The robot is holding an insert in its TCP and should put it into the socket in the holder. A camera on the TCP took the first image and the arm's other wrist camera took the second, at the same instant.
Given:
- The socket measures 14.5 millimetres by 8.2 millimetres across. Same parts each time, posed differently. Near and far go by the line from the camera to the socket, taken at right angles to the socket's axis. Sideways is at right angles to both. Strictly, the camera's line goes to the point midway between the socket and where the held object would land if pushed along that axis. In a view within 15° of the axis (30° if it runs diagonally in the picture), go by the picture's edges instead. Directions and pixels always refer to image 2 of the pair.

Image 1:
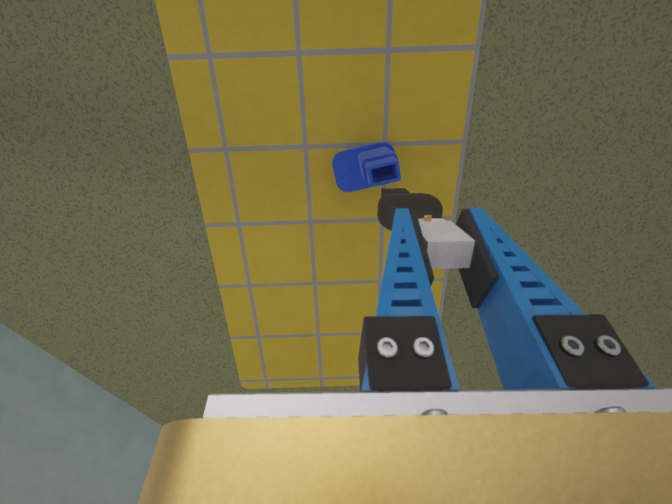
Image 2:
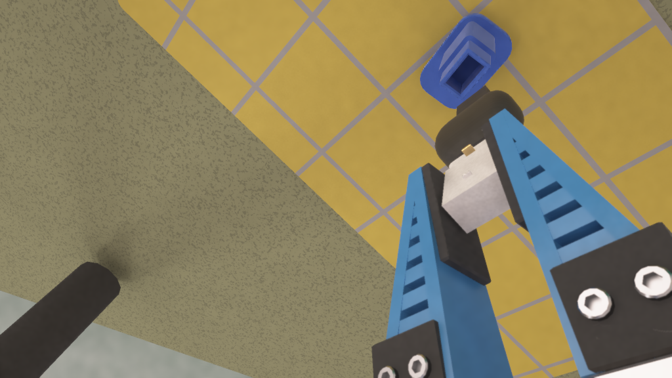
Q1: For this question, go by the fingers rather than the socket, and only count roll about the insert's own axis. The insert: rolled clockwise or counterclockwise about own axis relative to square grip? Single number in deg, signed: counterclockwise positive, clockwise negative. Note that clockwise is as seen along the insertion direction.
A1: 0
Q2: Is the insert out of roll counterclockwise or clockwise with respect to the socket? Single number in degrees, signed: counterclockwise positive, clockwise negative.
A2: -13
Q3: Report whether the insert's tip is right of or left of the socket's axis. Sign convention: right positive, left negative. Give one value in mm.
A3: 5.5
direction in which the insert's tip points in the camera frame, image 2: [0.25, -0.48, 0.84]

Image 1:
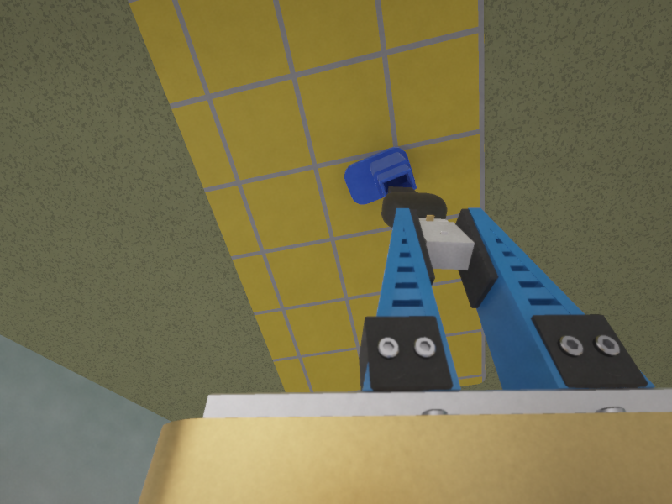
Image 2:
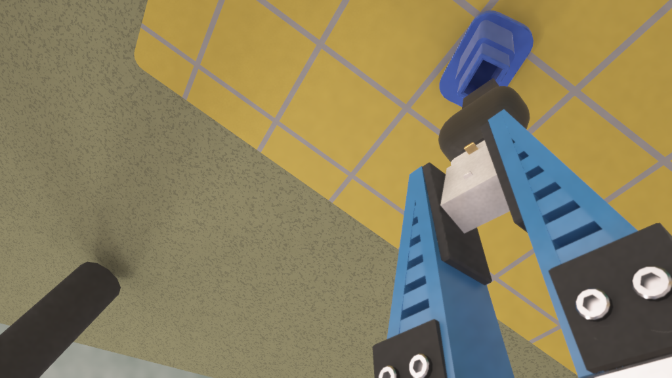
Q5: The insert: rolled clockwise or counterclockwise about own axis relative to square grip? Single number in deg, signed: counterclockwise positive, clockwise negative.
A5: -3
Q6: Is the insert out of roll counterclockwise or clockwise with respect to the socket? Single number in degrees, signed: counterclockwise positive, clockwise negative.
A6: -25
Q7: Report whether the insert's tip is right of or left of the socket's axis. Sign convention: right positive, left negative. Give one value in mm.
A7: 0.6
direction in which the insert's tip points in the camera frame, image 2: [0.28, -0.52, 0.81]

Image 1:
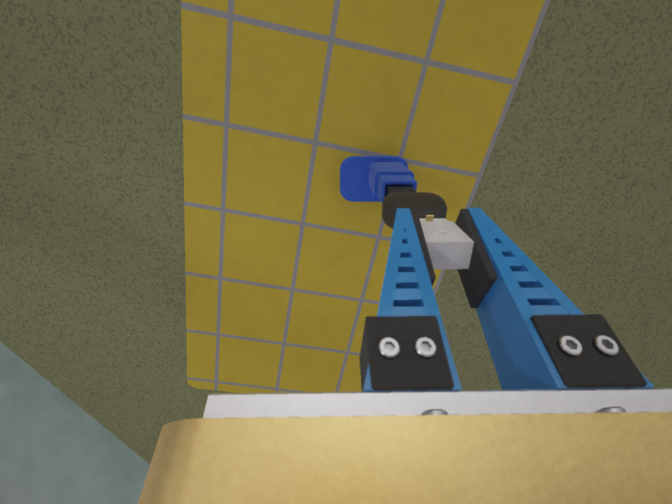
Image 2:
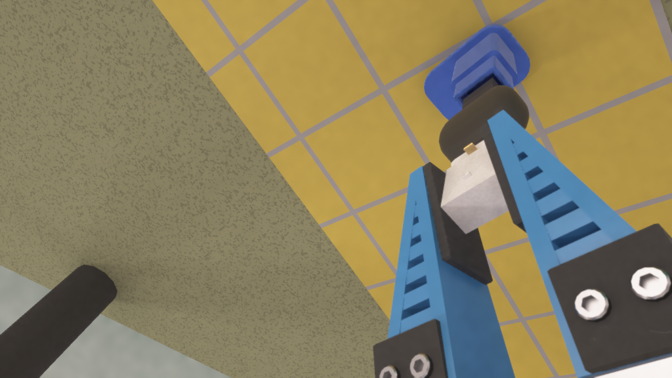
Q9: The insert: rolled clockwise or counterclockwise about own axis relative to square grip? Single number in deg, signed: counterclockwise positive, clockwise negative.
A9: 0
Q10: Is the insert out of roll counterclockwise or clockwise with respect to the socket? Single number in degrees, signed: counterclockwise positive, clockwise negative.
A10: 0
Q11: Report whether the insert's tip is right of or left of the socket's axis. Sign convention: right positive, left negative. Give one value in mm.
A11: 0.0
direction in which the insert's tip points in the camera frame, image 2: [0.28, -0.52, 0.81]

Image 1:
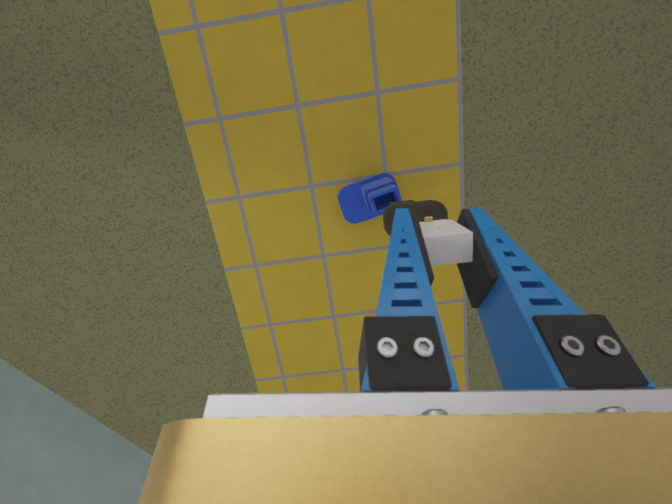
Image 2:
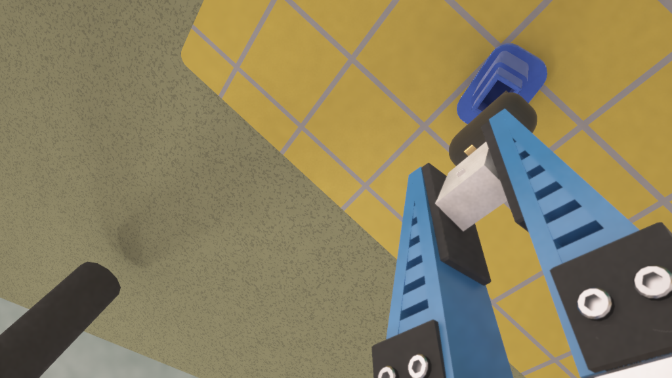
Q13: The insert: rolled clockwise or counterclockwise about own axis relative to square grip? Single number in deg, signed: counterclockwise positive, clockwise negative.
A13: 7
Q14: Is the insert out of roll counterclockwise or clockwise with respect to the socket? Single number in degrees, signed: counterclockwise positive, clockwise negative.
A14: -13
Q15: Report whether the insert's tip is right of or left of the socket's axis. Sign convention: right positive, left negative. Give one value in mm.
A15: 2.5
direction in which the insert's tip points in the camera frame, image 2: [0.38, -0.44, 0.82]

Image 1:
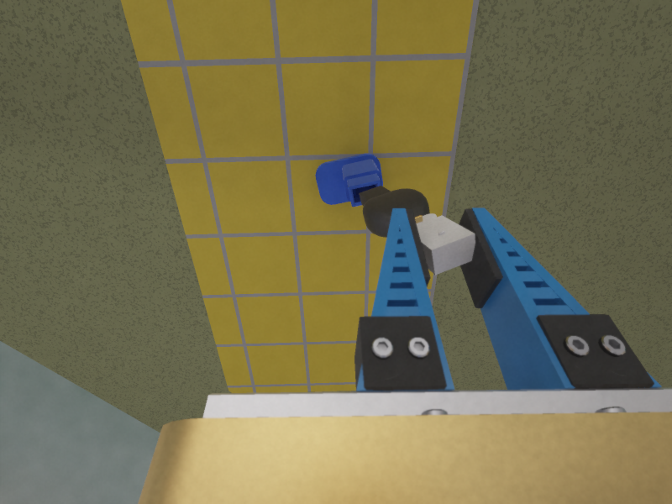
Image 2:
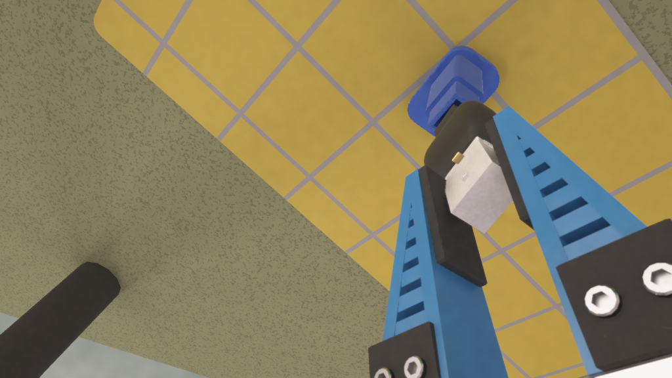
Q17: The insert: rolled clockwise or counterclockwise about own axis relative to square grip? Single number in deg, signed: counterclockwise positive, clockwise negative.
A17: 16
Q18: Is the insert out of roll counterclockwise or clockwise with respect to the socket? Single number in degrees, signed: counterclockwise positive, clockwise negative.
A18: 3
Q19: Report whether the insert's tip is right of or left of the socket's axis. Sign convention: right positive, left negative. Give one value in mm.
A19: -0.8
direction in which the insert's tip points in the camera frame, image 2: [0.13, -0.38, 0.92]

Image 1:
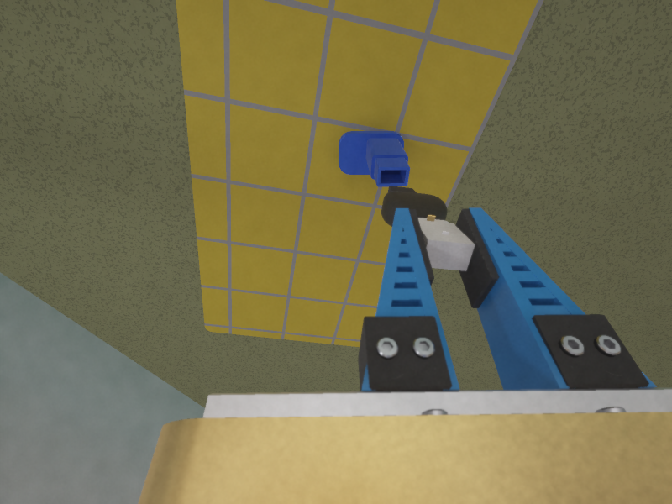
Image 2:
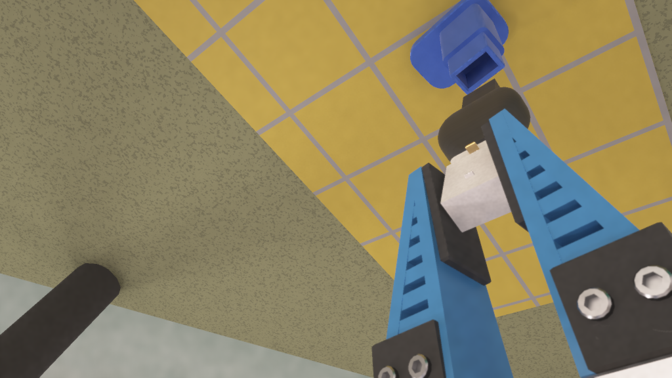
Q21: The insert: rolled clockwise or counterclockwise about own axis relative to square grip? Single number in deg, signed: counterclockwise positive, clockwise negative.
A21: -7
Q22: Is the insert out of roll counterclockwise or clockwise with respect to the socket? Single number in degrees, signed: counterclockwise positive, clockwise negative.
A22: -7
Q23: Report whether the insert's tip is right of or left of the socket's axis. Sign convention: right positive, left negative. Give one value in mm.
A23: -0.1
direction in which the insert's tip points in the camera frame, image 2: [0.28, -0.52, 0.81]
